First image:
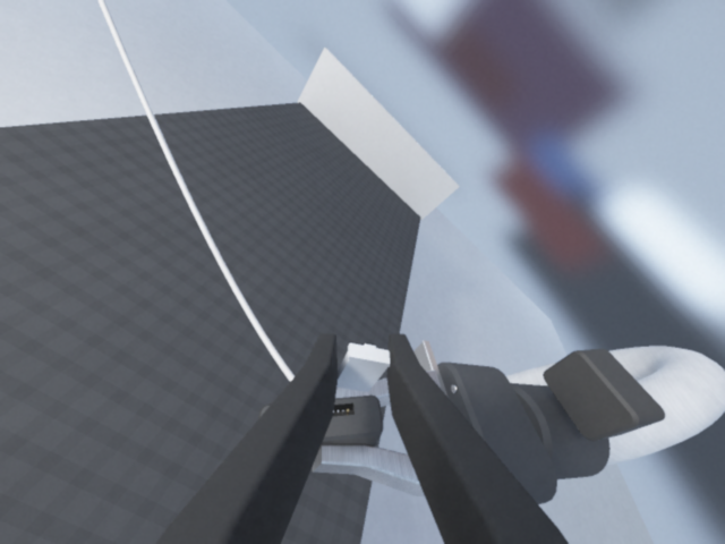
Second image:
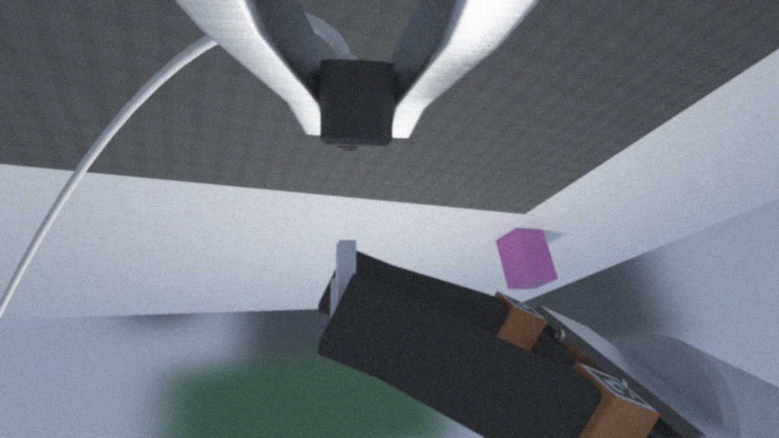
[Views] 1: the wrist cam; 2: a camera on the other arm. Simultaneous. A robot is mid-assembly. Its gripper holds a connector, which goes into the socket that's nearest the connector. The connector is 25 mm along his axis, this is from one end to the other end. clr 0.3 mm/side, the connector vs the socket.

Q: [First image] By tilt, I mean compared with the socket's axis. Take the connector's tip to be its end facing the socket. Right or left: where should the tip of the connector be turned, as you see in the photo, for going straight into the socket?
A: right

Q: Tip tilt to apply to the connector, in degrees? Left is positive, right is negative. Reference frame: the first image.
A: -15°

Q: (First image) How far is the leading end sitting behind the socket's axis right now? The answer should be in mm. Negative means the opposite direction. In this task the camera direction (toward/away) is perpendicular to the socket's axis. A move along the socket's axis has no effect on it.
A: 0.7

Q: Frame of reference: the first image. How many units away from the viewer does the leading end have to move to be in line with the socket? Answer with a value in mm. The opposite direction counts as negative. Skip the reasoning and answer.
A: -0.7

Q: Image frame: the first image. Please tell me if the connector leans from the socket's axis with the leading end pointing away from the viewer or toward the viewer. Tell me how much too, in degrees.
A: 2° toward

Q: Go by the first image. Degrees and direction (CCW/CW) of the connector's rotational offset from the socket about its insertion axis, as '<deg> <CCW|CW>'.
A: 7 CW

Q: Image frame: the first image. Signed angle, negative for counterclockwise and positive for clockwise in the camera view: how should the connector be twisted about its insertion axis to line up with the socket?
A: -7°
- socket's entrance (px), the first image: (338, 410)
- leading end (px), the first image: (351, 384)
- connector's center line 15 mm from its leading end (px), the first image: (362, 367)
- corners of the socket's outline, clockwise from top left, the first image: (322, 405), (353, 402), (354, 414), (322, 417)
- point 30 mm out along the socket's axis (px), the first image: (338, 384)
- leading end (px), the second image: (345, 241)
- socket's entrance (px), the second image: (347, 147)
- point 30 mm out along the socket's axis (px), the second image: (346, 241)
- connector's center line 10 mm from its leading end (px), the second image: (345, 274)
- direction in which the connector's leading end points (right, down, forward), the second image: [0.01, -0.99, 0.11]
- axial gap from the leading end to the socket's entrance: 28.8 mm
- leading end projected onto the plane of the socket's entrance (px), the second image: (346, 146)
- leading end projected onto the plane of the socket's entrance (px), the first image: (349, 409)

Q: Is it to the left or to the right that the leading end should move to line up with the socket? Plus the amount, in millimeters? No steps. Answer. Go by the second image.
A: 0.3 mm right

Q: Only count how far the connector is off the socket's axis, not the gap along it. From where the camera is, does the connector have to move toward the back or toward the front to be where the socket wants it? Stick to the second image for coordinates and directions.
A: back

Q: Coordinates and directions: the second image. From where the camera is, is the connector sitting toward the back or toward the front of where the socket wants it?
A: front
